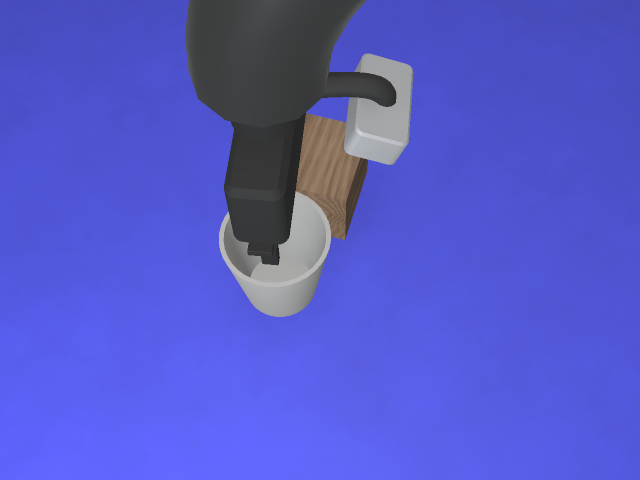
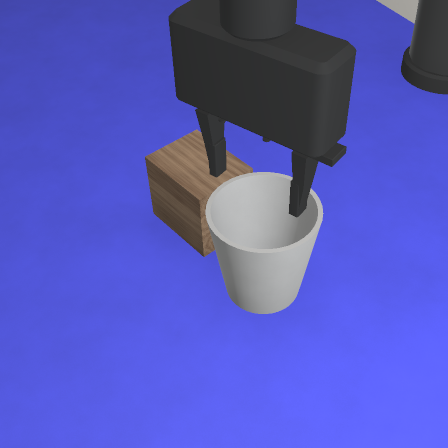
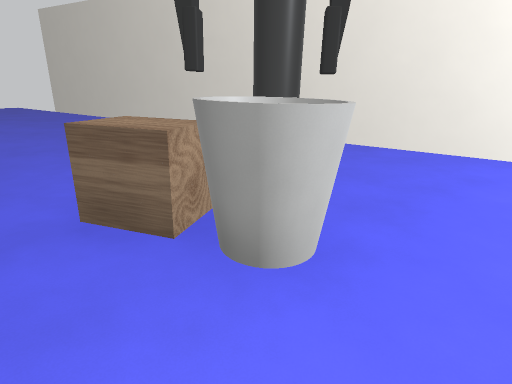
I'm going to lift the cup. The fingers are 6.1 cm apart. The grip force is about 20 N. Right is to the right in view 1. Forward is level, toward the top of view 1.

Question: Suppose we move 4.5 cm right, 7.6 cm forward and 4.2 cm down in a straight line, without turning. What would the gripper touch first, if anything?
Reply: The cup
